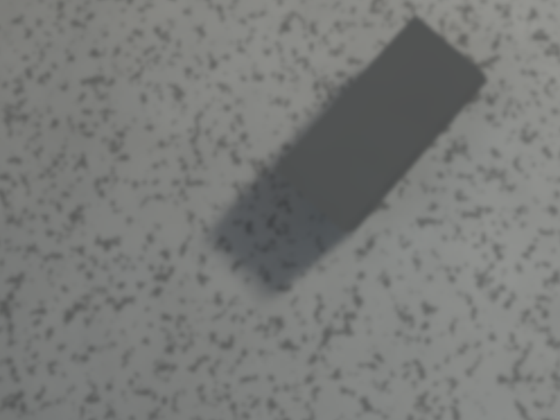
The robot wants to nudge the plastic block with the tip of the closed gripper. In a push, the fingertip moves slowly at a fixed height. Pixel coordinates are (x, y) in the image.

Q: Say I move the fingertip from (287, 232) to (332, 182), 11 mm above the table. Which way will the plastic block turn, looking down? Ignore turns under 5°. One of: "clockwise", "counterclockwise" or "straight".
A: straight
